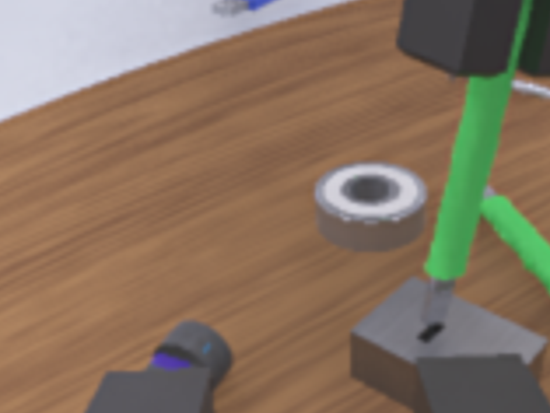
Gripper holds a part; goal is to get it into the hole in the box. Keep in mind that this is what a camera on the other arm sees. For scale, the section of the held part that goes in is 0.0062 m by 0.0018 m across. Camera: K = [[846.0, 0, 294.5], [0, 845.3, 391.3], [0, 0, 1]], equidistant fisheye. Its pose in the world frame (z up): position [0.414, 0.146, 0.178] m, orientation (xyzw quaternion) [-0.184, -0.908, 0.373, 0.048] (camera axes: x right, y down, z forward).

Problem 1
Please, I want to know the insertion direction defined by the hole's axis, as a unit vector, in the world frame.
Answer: [0.00, 0.00, -1.00]

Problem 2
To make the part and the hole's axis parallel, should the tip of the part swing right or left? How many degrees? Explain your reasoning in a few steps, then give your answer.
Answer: Tip at [432, 320]
50 mm back along its center line: [488, 95]
If it were straight, that would be at [446, 108]
The difference has a component of 42.1 px right
At about 5.49 px/mm, that's 42.1 / 5.49 = 7.7 mm
Its rear end leans asin(7.7 / 50) = 9° that way, so its tip points left
=> Right, 9°

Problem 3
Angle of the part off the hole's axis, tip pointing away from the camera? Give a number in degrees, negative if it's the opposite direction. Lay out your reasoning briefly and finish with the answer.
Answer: If it were straight, the part would be seen about 49° from end-on
It's seen about 62° from end-on
Its rear end leans 62 - 49 = 13° farther from the camera, so its tip points closer to the camera
=> -13

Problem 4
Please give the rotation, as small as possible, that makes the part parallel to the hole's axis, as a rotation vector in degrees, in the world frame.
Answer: [-6, 14, 0]

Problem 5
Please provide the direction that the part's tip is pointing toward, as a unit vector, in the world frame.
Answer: [0.24, 0.10, -0.97]

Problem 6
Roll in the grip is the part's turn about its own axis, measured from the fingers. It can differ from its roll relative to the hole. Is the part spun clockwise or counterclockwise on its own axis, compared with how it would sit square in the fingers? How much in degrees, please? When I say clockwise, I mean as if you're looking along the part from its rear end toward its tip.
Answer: Can't tell exactly from this view: probably between 14° clockwise and 29° counterclockwise. A closer look or another angle would help.

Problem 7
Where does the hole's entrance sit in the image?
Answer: [431, 331]

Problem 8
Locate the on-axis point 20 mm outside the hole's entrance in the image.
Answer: [437, 257]

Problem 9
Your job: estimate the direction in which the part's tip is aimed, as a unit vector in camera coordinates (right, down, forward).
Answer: [-0.14, 0.81, 0.58]

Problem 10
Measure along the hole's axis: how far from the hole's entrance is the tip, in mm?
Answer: 3.1 mm

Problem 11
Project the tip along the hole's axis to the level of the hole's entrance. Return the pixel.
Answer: [431, 331]

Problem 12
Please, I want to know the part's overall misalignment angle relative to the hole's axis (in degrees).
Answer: 15°
